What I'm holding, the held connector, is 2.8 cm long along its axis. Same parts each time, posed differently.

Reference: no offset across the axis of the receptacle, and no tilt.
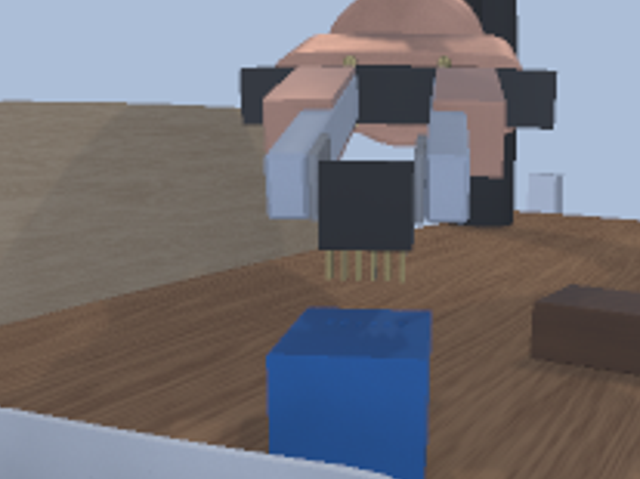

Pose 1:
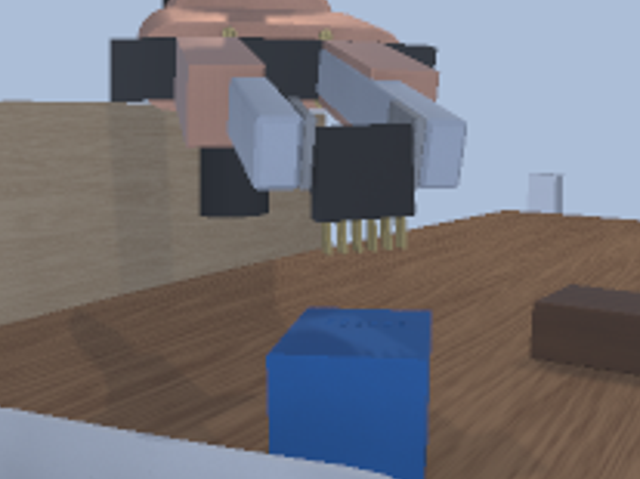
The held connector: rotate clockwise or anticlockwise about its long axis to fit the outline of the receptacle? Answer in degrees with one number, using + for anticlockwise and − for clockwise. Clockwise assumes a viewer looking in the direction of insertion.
-23
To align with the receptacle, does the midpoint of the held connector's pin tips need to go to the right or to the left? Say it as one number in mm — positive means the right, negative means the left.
+0.3
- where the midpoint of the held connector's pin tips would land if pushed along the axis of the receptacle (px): [364, 332]
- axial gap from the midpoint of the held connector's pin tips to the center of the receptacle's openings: 19.0 mm

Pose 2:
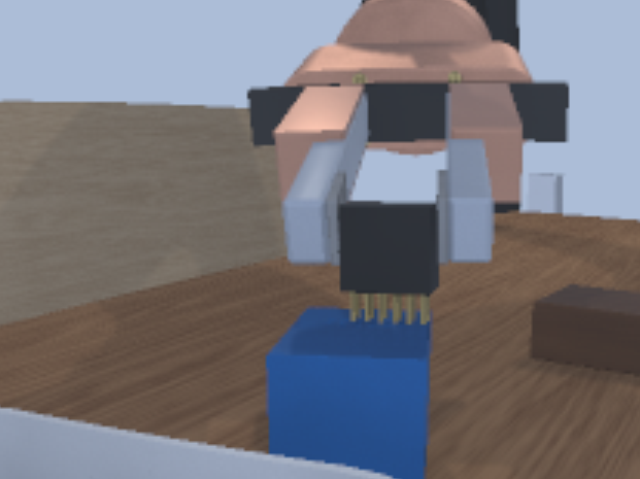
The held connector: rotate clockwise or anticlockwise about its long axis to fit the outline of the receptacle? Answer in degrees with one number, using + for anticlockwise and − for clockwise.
+12
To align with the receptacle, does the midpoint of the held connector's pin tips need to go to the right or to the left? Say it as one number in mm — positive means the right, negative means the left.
-5.9
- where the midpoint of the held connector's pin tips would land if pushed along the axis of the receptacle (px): [390, 324]
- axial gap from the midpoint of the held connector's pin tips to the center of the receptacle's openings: 1.0 mm

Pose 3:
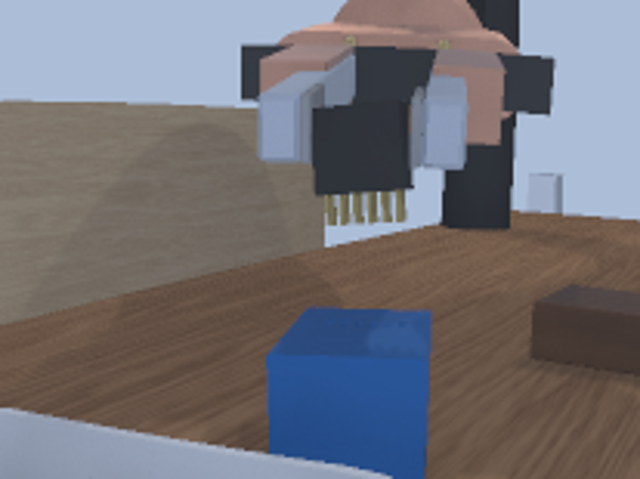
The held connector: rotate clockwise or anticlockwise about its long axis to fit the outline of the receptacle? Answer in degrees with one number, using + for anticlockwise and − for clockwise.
+13
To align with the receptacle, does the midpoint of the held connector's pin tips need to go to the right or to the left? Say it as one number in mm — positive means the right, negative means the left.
+0.1
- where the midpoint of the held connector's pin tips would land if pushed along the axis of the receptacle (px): [365, 323]
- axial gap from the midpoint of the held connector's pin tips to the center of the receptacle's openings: 24.2 mm

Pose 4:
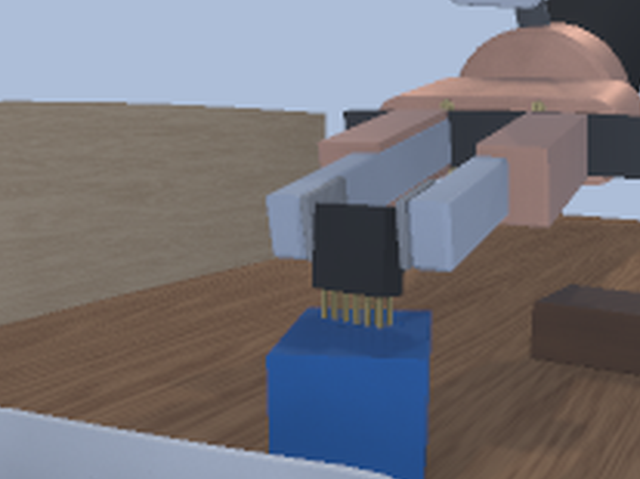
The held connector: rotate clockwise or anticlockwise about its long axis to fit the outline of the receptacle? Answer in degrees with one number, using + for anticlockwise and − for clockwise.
+34
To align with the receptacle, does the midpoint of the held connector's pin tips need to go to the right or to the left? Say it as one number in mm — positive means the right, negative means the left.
+2.4
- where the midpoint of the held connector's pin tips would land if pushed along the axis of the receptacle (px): [355, 323]
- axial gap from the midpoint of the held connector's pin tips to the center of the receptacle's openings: 0.4 mm

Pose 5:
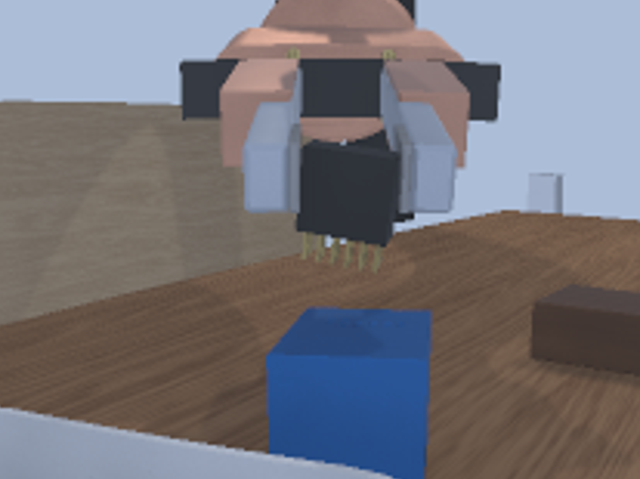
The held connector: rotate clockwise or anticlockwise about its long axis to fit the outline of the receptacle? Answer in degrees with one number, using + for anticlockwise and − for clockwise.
+7
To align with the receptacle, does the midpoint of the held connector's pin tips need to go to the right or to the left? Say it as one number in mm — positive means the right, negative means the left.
+6.0
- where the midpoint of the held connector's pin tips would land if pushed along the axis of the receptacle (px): [341, 321]
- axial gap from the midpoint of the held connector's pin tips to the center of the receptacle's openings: 14.5 mm

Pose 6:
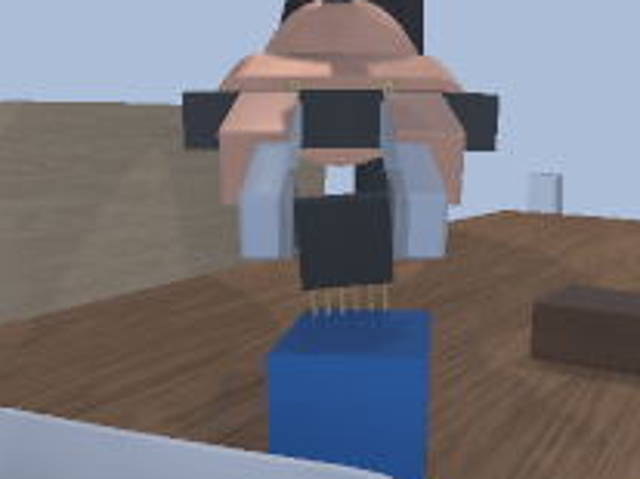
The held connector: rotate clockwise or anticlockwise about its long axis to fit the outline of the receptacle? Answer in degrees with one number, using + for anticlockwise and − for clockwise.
-9
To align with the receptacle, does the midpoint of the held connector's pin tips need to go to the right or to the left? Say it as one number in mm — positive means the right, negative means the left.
+3.9
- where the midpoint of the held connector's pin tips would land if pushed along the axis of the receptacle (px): [349, 320]
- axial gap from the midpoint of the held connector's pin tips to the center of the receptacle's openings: 2.7 mm

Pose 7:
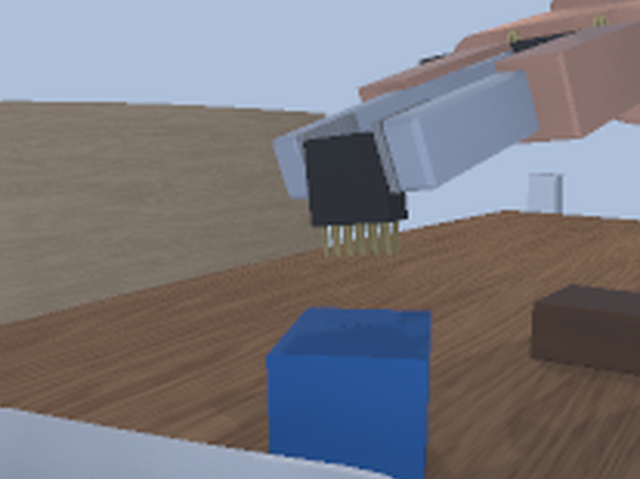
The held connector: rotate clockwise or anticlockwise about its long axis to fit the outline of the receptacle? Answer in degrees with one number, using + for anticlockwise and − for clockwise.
+27
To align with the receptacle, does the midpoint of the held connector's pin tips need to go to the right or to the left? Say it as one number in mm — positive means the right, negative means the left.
+1.0
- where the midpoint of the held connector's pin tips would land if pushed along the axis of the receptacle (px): [361, 325]
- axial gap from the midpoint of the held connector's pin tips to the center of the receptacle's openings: 17.1 mm
